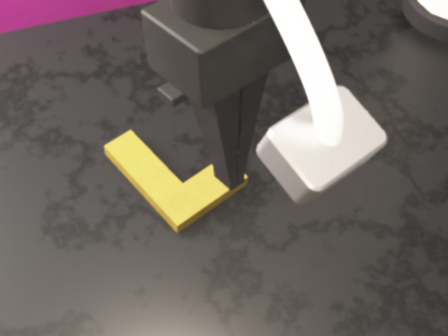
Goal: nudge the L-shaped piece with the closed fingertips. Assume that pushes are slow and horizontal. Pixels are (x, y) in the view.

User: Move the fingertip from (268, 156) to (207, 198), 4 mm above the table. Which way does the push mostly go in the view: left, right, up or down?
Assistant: left

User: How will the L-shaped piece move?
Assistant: It slides, and turns clockwise by about 20° (seen from above).
